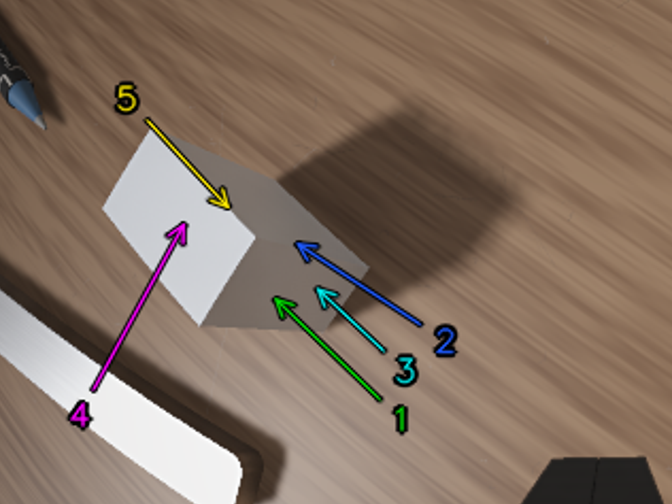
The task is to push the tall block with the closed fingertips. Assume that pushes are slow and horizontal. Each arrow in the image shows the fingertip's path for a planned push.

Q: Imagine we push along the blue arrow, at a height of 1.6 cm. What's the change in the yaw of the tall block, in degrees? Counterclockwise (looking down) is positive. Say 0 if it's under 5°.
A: 10
